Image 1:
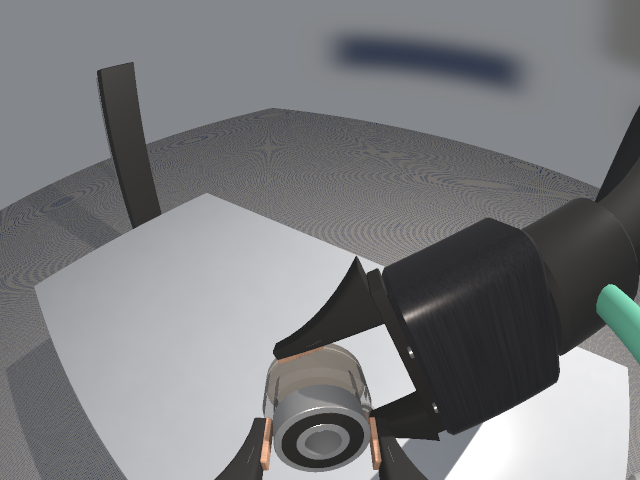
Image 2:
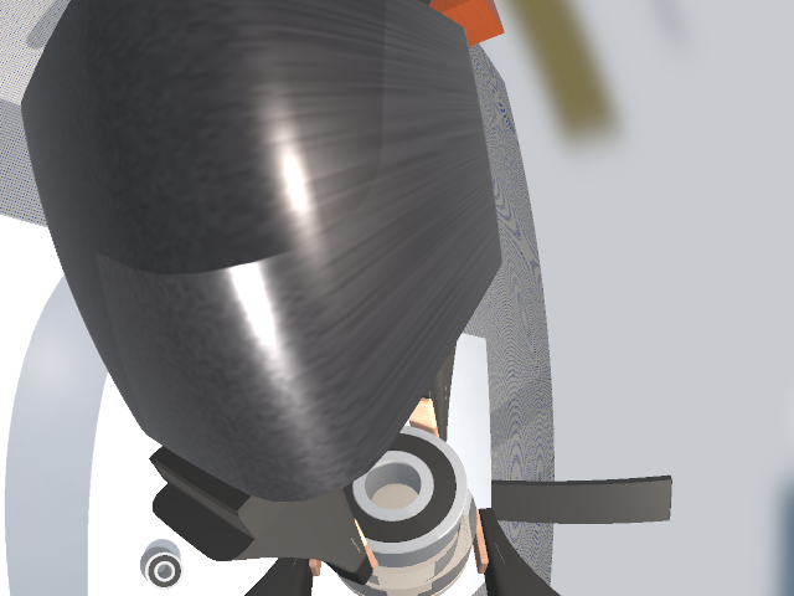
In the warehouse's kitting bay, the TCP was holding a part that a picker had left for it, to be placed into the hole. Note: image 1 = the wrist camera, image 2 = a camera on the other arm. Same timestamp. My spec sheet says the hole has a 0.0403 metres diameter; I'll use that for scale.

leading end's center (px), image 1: (317, 419)
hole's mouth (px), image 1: (317, 410)
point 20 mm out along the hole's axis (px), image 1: (320, 441)
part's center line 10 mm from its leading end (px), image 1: (321, 434)
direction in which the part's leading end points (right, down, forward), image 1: [-0.15, -0.15, 0.98]
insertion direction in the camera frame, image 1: [-0.06, -0.20, 0.98]
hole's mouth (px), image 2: (396, 515)
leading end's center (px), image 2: (395, 505)
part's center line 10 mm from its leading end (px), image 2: (393, 491)
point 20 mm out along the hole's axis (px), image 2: (392, 482)
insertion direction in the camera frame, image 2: [0.05, 0.85, 0.52]
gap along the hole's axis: 6.4 mm
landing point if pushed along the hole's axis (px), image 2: (396, 514)
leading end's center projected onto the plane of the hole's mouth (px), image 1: (317, 410)
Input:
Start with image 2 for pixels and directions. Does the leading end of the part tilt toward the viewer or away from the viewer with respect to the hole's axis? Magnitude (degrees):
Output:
6° away
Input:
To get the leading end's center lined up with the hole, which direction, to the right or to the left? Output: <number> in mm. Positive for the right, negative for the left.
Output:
-0.3
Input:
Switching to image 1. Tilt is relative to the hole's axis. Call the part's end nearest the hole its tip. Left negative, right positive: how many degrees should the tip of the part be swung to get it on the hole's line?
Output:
5°
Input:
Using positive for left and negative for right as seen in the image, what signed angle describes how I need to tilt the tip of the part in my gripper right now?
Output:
-5°
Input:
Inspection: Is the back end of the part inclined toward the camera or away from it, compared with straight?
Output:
The back end is inclined 2° toward the camera.
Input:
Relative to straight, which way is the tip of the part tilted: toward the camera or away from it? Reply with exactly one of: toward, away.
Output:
away
